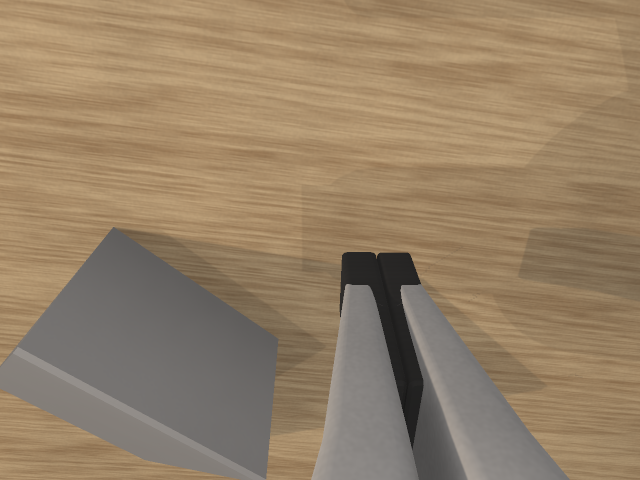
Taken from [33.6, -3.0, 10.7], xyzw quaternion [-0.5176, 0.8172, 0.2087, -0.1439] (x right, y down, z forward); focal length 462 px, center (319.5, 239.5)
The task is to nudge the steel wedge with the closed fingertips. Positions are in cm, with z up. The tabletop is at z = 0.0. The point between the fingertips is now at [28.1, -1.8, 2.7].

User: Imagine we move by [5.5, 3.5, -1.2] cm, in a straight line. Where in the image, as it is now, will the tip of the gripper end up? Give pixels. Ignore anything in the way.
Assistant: [90, 99]

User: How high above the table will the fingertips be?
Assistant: 1.5 cm

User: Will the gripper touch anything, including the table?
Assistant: No
